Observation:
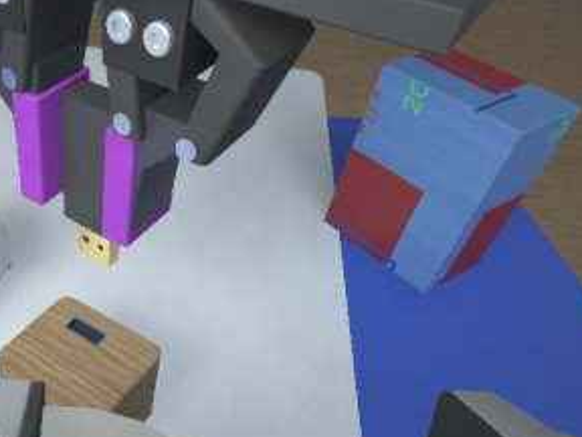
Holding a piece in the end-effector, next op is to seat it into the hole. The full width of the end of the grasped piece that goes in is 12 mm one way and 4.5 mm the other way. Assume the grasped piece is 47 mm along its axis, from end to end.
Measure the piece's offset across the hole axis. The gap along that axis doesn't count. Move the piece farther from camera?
No
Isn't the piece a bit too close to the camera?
No
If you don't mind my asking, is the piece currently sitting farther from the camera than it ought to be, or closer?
farther
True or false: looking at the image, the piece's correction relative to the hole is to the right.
False
